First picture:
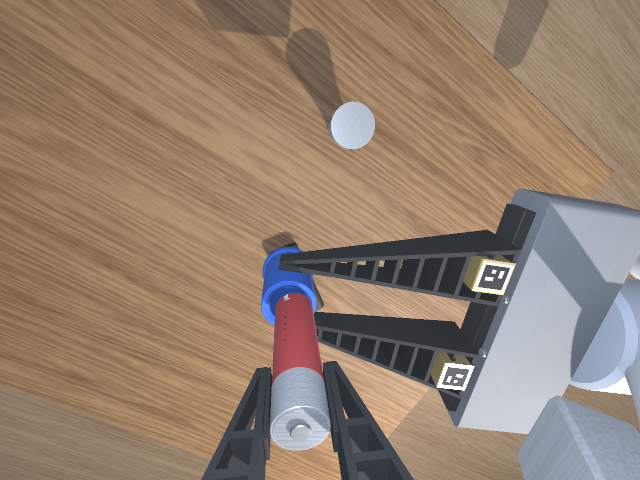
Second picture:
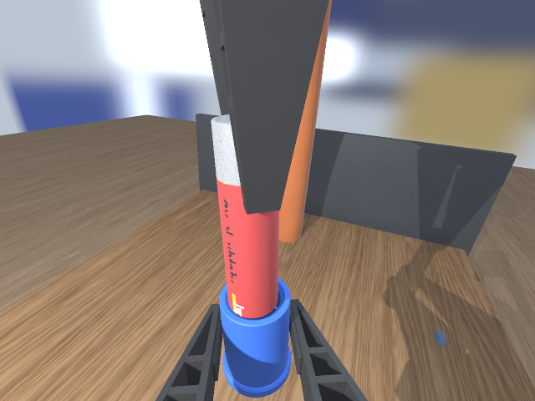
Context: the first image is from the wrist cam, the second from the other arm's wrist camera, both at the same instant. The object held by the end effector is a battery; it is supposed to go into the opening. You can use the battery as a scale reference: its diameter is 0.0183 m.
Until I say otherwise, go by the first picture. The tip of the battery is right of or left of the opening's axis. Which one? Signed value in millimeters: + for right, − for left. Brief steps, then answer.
Tip at (294, 308), opening at (288, 305)
Gap along the axis ≈ 1.0 mm
Pushed straight in, it lands at (294, 307)
Its miss has a component of 5.0 px right
Scale that way ≈ 2.04 px/mm
Offset = 5.0 / 2.04 = 2.5 mm
Answer: +2.5
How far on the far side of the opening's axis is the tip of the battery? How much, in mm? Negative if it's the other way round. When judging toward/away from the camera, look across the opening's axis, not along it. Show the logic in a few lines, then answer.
The first picture: tip at (294, 308), opening at (288, 305)
The second picture: tip at (253, 298), opening at (255, 294)
Let g be the gap along the axis, d the offset away from the first picture's camera, and s the offset to the right in the first picture
s ≈ 2.4 mm
In the first picture it looks 1.5 mm out along the axis: 0.54 g + 0.84 d - 0.01 s = 1.5
In the second picture it looks -1.2 mm out along the axis: 0.69 g - 0.12 d - 0.71 s = -1.2
Solving: g = 0.9 mm, d = 1.2 mm
Answer: +1.2
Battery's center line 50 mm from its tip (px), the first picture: (298, 389)
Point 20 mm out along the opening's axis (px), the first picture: (289, 331)
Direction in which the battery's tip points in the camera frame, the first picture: [-0.11, -0.35, 0.93]
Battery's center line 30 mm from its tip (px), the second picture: (250, 230)
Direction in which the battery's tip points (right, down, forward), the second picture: [0.00, 0.90, 0.44]
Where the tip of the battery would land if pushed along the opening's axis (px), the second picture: (253, 300)
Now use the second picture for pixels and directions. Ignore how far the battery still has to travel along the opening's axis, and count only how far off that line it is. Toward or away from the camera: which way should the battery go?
Away from the camera
